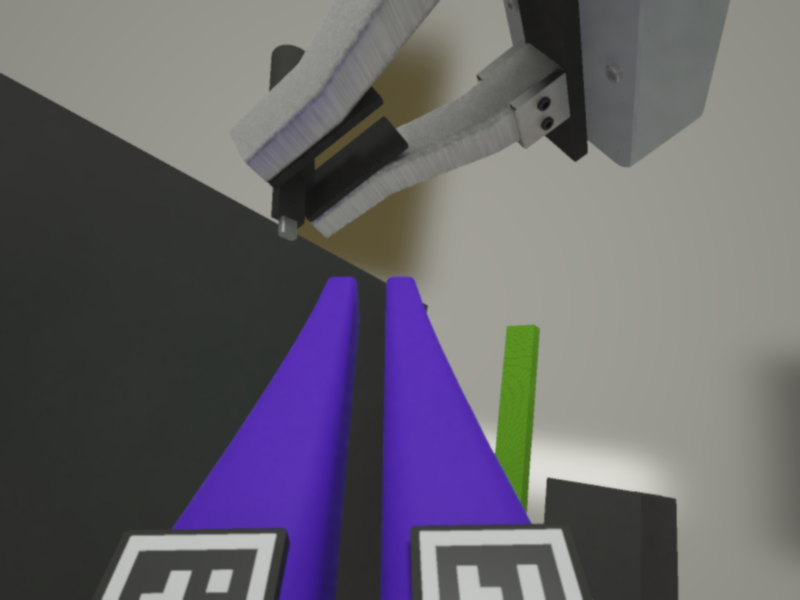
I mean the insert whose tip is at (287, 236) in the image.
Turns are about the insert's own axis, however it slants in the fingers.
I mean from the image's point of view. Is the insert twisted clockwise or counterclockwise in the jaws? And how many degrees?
18.9° counterclockwise
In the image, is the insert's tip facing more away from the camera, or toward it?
Toward
